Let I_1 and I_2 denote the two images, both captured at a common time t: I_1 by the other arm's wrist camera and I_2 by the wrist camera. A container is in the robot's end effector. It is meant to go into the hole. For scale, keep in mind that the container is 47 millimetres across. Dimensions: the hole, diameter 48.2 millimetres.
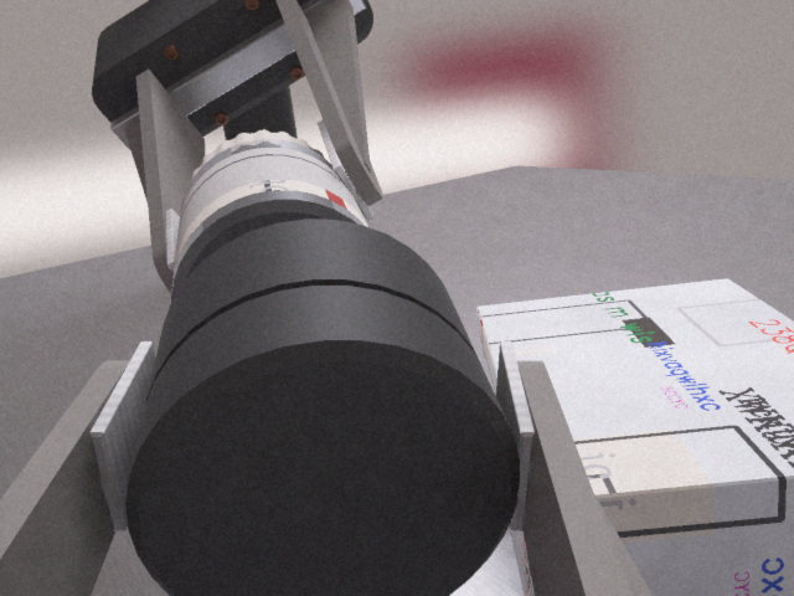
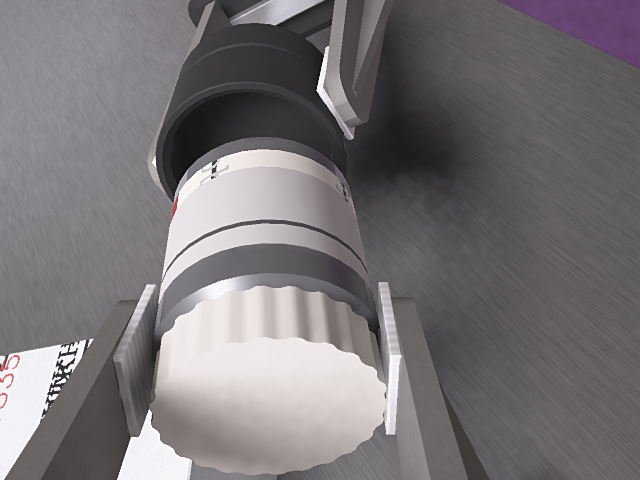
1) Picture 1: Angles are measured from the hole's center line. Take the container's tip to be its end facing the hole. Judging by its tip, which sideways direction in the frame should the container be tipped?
Left
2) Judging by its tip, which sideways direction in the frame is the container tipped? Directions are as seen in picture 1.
Right
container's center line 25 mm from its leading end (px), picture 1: (276, 260)
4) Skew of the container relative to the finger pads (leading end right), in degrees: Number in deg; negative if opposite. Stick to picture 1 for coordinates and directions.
5.0
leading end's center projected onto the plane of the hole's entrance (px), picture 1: (288, 361)
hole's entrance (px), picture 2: (252, 169)
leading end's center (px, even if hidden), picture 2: (264, 209)
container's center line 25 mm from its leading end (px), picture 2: (266, 274)
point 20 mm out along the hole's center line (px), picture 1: (308, 305)
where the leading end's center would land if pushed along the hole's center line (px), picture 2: (267, 164)
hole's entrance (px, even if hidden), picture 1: (314, 355)
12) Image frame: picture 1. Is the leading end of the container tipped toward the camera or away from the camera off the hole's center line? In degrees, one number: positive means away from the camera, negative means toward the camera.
-1.7
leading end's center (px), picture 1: (285, 307)
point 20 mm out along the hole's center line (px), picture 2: (247, 212)
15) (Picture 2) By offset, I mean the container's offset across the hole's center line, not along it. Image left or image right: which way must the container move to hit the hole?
Image left
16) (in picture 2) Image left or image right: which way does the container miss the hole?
Image right
